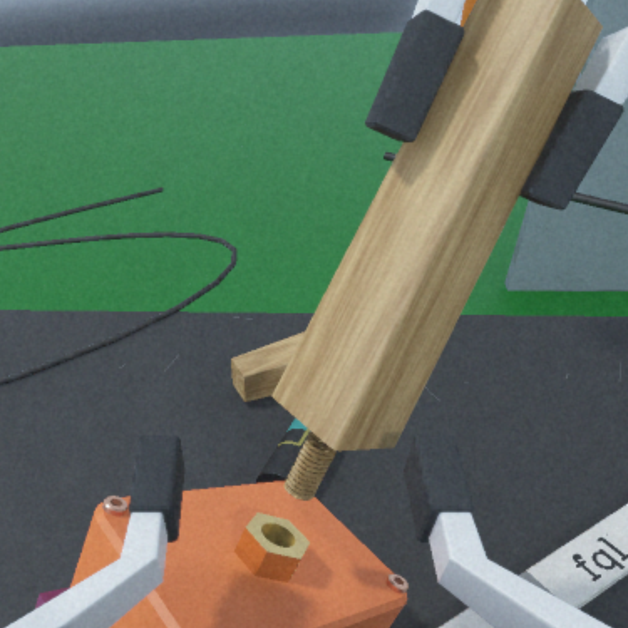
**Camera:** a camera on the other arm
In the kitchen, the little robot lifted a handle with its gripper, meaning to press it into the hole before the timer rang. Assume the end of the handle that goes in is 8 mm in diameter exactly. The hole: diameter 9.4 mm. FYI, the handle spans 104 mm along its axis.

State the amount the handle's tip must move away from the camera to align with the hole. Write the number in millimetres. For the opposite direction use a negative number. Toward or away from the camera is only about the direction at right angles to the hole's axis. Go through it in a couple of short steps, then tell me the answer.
Leading end at [298, 491], hole at [278, 534]
Gap along the axis ≈ 13.4 mm
Pushed straight in, it lands at [276, 533]
Its miss has a component of 0.9 px farther from the camera
Scale that way ≈ 2.09 px/mm
Offset = 0.9 / 2.09 = 0.4 mm
Answer: -0.4
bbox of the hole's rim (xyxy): [261, 522, 295, 547]
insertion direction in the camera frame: [-0.36, 0.82, 0.45]
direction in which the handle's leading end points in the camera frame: [-0.36, 0.82, 0.45]
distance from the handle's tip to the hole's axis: 0.7 mm
